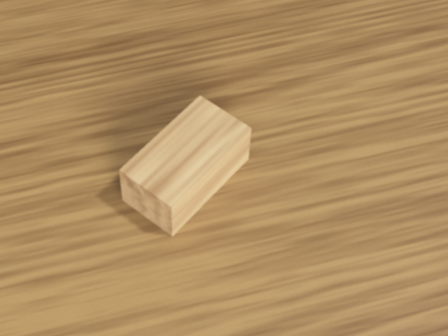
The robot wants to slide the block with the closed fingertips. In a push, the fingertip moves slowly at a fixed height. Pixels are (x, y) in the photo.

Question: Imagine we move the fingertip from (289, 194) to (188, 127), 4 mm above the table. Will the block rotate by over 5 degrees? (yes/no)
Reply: yes
